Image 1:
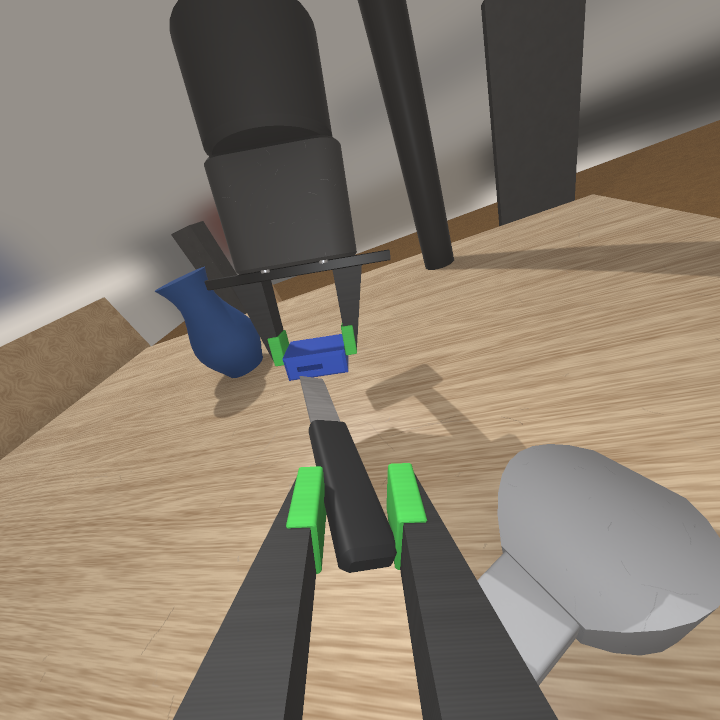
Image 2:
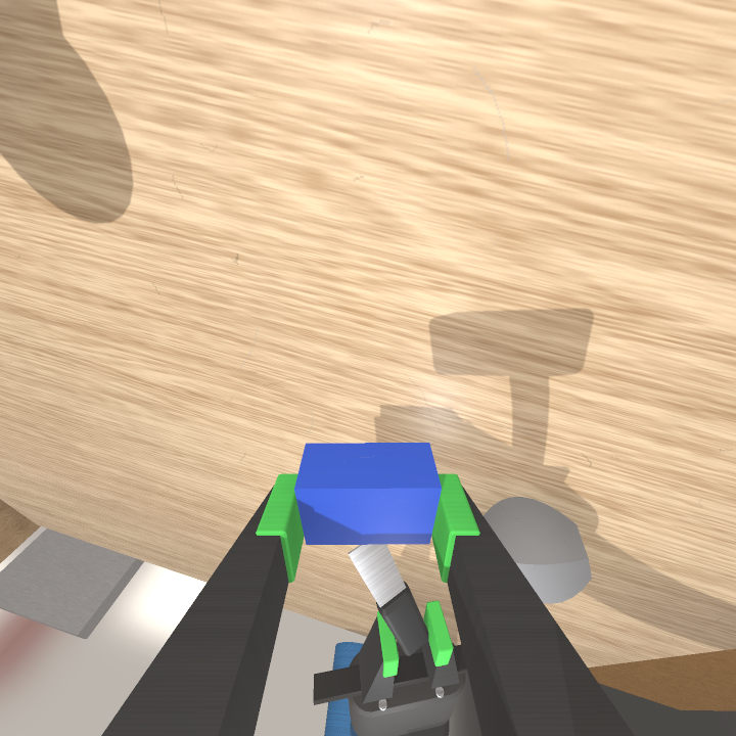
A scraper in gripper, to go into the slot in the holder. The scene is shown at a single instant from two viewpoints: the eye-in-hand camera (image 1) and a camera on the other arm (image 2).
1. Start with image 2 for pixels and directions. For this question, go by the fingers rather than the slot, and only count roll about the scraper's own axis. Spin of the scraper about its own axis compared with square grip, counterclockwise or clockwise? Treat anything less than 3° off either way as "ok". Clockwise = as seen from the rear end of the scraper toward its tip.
clockwise

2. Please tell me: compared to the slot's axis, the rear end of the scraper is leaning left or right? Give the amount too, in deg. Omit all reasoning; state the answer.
right, 15°

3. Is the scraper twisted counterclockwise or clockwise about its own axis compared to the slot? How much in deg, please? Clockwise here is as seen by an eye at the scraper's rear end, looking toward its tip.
clockwise, 26°

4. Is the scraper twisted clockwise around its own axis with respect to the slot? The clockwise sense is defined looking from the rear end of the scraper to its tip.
yes
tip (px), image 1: [311, 377]
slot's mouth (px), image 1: [309, 367]
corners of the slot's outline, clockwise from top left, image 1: [296, 367], [322, 363], [323, 368], [297, 372]
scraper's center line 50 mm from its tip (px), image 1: [328, 429]
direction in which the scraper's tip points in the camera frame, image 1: [-0.30, -0.39, 0.87]
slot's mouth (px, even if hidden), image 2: [357, 522]
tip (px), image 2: [364, 542]
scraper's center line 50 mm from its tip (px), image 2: [394, 598]
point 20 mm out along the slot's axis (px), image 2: [358, 552]
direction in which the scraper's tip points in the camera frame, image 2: [-0.27, -0.83, -0.49]
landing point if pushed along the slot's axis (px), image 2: [364, 522]
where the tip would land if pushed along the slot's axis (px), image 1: [313, 367]
